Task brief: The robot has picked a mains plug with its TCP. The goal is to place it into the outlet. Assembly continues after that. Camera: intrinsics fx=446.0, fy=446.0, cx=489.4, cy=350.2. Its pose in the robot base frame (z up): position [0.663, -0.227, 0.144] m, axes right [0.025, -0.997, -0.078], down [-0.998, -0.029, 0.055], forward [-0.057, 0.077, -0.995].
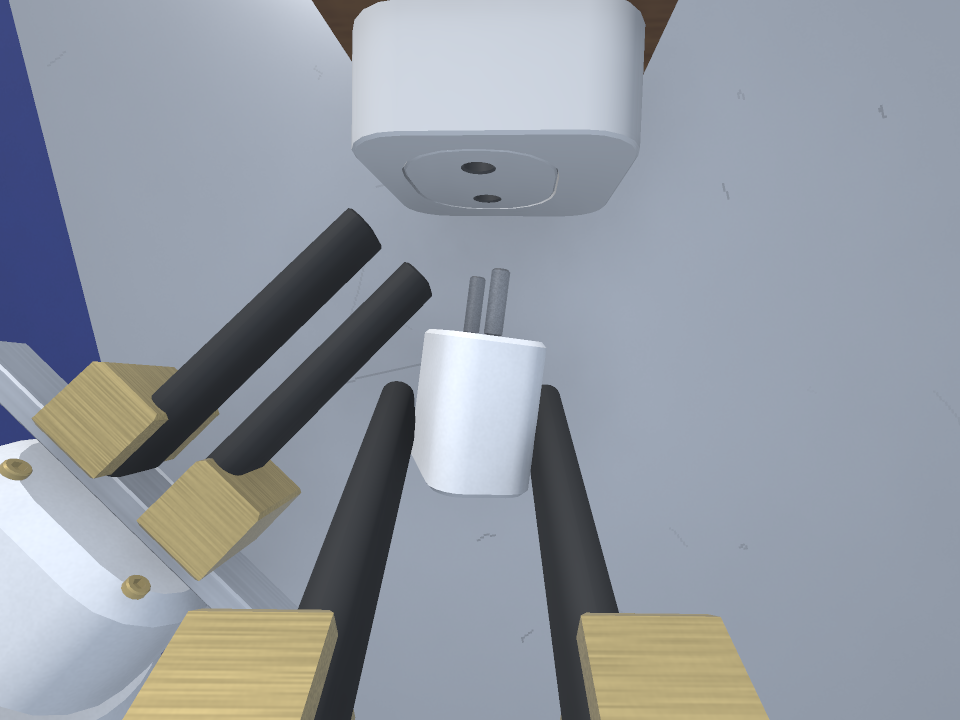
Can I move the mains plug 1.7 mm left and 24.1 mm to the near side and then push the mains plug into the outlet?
Not yet. Swing the mains plug's tail end 6° right, pivoting on its tip. Twist it 23° counterclockwise, as seen from its tail end. Then make that move, and slide it straight in.
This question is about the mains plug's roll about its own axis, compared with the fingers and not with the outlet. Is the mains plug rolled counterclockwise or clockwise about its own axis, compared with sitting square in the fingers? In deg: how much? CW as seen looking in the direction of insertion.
clockwise, 17°
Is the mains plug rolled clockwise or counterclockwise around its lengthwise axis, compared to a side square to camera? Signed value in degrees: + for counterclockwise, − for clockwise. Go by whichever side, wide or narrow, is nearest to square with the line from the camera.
-17
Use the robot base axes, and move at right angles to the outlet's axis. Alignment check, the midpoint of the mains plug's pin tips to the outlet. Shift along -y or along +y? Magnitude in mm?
-y, 0.5 mm
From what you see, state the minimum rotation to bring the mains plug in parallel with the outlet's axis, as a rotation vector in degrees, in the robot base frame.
[0, -2, 6]
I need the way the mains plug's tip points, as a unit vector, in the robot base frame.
[0.99, -0.10, -0.04]
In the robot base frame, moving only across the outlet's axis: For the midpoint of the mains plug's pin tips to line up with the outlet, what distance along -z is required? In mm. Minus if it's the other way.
-24.2
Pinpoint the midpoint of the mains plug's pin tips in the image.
(488,273)
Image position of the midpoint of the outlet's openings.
(483,185)
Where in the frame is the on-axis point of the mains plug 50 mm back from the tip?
(464,467)
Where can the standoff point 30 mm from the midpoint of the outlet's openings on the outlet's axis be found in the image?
(479,336)
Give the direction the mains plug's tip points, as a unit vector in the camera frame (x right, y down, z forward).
[0.13, -0.99, -0.02]
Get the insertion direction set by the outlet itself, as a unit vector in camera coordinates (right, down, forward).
[0.02, -1.00, -0.06]
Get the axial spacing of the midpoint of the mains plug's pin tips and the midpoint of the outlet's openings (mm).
14.6 mm
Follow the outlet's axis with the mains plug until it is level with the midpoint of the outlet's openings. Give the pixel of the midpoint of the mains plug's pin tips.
(490,215)
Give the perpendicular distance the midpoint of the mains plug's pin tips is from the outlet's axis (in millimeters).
24.2 mm
